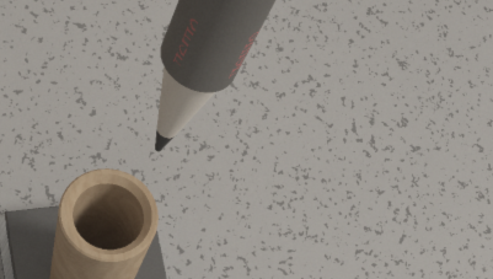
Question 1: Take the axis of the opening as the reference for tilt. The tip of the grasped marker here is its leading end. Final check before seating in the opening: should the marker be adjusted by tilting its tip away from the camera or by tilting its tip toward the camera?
It should be adjusted by tilting its tip 10° away from the camera.
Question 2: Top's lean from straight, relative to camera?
10° away from the camera.
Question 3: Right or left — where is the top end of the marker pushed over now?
It is pushed over to the right.
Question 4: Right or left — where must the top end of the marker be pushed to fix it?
It must be pushed to the left.
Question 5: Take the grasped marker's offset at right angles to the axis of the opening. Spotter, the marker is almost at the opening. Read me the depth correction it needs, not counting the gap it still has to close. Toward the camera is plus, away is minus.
+8.8 mm
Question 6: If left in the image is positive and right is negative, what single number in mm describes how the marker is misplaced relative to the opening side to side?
-4.7 mm
